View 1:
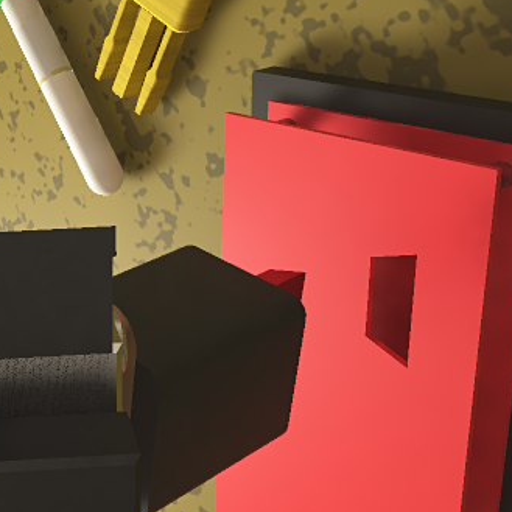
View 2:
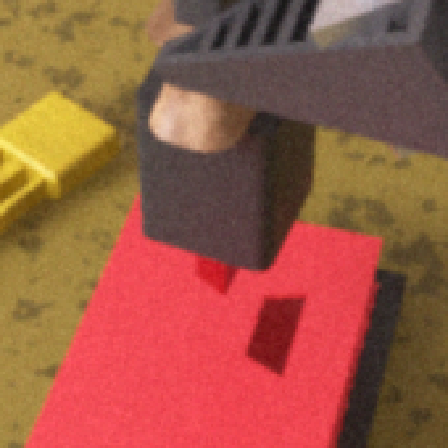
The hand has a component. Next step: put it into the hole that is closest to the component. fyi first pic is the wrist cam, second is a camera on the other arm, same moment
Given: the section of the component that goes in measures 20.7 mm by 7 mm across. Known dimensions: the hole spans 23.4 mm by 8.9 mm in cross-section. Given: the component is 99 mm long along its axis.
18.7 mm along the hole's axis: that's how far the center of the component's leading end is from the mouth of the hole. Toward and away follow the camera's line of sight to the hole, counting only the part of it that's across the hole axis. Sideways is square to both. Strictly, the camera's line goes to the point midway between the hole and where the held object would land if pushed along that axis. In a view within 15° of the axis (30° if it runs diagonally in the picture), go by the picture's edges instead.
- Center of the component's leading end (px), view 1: (282, 311)
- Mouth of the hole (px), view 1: (389, 304)
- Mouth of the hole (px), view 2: (275, 329)
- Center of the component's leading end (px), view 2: (227, 256)
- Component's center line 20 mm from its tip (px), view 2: (228, 187)
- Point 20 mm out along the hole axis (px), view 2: (277, 266)
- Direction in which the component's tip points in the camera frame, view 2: [0.05, 0.71, 0.71]
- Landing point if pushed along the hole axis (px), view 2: (228, 315)
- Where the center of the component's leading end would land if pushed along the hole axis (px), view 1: (340, 283)
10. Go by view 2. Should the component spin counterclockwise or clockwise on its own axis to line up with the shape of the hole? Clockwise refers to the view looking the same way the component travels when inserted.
Counterclockwise
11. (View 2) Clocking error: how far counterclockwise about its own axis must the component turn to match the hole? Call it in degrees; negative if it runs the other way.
6
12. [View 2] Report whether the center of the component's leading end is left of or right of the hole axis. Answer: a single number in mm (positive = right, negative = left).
-10
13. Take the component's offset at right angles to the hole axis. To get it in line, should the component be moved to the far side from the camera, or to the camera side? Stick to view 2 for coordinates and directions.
To the camera side, 3 mm.
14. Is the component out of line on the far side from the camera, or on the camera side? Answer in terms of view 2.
On the far side from the camera, 3 mm.
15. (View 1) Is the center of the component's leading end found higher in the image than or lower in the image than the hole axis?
Higher
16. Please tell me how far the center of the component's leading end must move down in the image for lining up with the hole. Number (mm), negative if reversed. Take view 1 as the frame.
8
